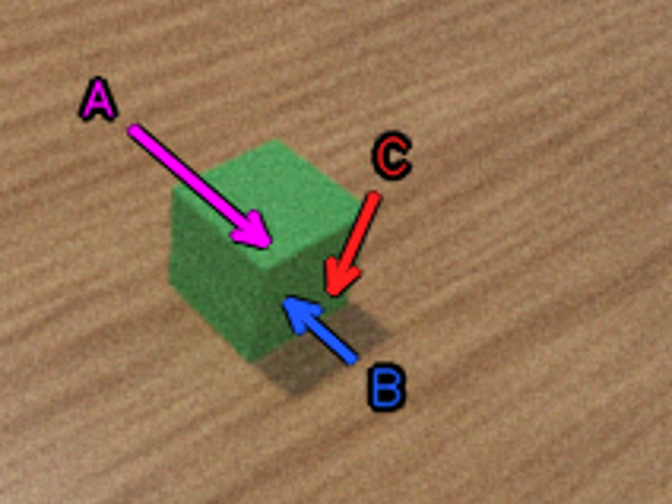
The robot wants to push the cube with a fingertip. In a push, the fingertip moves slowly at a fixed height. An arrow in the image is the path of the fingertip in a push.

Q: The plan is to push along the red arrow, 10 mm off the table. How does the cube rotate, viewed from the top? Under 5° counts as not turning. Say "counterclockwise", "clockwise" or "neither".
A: clockwise
